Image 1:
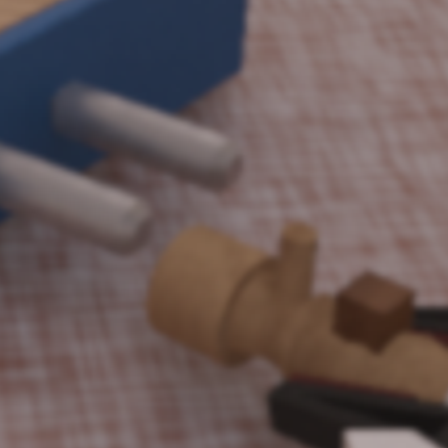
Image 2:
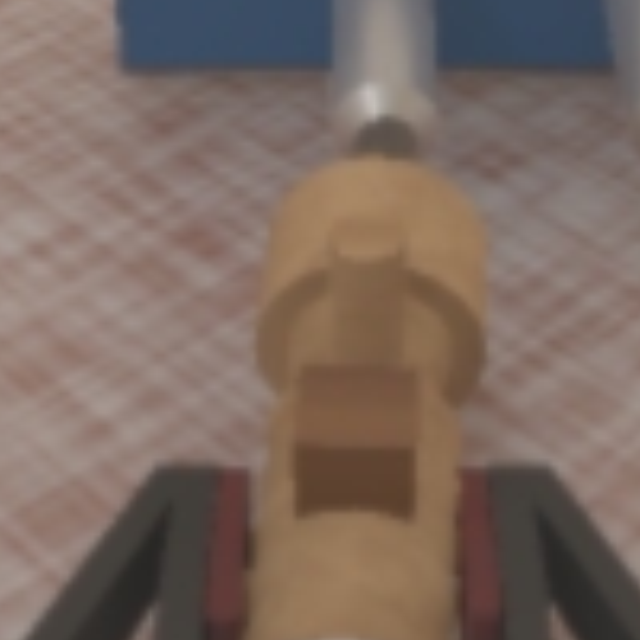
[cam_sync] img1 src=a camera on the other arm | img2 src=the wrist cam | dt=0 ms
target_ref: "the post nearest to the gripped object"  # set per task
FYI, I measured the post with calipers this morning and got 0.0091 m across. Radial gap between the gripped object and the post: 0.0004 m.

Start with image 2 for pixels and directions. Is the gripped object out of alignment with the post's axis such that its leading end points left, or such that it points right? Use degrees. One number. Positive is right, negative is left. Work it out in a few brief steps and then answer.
Leading end at x=377, y=243
30 mm back along its center line: x=358, y=511
If it were straight, that would be at x=381, y=511
The difference has a component of 23.2 px left
At about 14.52 px/mm, that's 23.2 / 14.52 = 1.6 mm
Its tail end leans asin(1.6 / 30) = 3° that way, so its leading end points right
So: 3
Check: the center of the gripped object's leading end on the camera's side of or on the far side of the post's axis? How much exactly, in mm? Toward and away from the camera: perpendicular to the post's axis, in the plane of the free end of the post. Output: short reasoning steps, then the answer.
Image 2: leading end at x=377, y=243, post at x=385, y=142
Image 1: leading end at x=180, y=279, post at x=143, y=233
Let g be the gap along the axis, d the offset away from image 2's camera, and s the offset to the right in image 2
s ≈ -0.8 mm
In image 2 it looks 8.1 mm out along the axis: 0.58 g + 0.81 d = 8.1
In image 1 it looks 7.6 mm out along the axis: 0.88 g + 0.29 d + 0.38 s = 7.6
Solving: g = 7.4 mm, d = 4.7 mm
So: far side, 4.7 mm
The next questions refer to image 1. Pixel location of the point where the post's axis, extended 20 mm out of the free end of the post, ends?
x=257, y=279
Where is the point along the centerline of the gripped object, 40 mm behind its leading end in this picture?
x=413, y=387
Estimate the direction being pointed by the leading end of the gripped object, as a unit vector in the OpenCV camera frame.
[-0.76, -0.38, 0.53]
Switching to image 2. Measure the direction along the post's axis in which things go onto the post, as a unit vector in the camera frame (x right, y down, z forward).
[0.00, -0.53, 0.85]
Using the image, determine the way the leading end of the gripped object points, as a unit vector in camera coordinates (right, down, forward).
[0.05, -0.53, 0.85]
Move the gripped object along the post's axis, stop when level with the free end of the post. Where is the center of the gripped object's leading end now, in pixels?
x=376, y=188
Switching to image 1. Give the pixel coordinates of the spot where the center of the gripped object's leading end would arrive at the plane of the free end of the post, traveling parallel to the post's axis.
x=139, y=261
